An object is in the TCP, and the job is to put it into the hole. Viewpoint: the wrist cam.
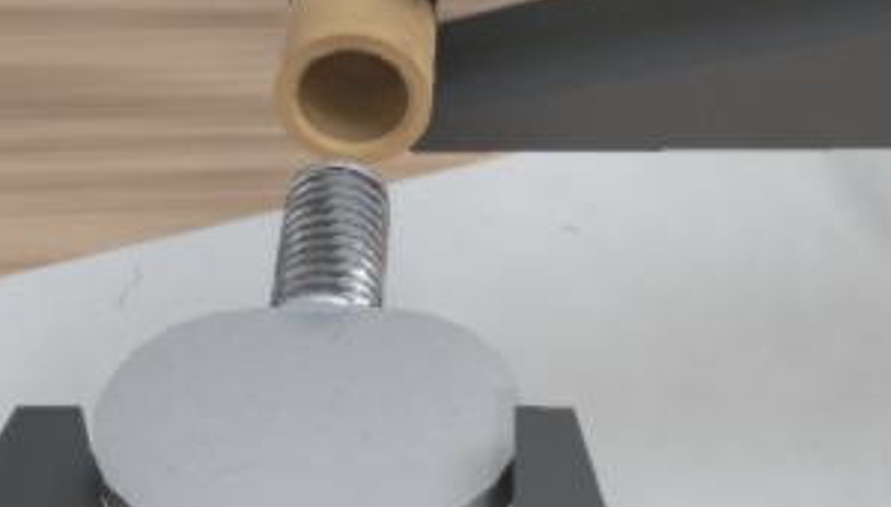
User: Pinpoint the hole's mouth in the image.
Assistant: (352,101)
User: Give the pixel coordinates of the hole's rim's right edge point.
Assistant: (408,108)
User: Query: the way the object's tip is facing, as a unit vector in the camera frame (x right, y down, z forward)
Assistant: [0.01, -0.67, 0.74]
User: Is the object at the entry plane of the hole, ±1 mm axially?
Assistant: no
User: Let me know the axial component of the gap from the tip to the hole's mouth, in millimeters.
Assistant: 16 mm
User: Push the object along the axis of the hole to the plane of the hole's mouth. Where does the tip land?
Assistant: (350,101)
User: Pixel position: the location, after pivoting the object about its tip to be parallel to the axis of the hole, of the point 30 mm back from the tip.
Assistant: (313,422)
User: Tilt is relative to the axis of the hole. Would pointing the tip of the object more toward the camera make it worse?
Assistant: Yes
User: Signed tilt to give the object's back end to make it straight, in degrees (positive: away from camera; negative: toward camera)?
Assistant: -5°
